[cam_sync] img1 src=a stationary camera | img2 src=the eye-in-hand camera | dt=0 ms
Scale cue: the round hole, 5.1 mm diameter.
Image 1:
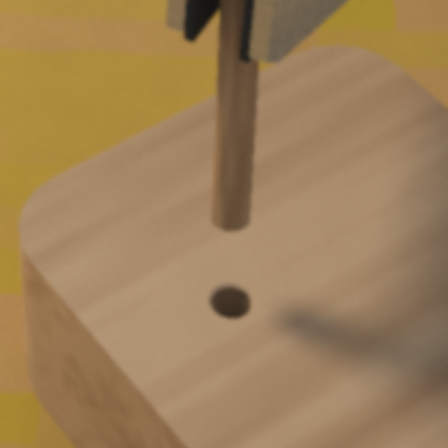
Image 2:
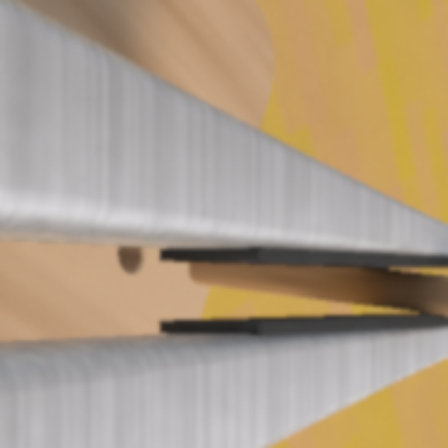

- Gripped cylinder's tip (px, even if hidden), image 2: (200,266)
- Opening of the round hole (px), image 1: (231,301)
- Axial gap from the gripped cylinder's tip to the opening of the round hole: 12.4 mm

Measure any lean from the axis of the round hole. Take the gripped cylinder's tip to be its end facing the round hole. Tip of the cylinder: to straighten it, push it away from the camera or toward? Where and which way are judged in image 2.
Toward

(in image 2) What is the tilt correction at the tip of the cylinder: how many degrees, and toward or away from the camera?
10° toward the camera

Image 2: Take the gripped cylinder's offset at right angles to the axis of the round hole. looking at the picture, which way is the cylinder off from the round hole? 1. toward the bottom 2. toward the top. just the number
1

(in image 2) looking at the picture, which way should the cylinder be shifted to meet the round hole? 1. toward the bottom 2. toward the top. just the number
2
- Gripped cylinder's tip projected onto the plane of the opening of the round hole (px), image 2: (121,267)
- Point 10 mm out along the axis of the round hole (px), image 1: (235,251)

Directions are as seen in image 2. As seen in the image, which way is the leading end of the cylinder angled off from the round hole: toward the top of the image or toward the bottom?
top

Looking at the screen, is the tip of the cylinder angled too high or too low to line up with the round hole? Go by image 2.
Too high

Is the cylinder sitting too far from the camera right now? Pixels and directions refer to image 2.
No

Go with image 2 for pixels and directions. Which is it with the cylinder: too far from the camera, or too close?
Too close to the camera, 2.1 mm.
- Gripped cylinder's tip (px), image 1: (230,221)
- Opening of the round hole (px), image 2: (132,253)
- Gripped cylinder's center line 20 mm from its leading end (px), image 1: (237,87)
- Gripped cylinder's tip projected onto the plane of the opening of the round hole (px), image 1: (225,284)

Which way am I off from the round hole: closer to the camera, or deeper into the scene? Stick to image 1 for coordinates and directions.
Deeper into the scene.

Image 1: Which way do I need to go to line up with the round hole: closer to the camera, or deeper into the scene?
Closer to the camera.
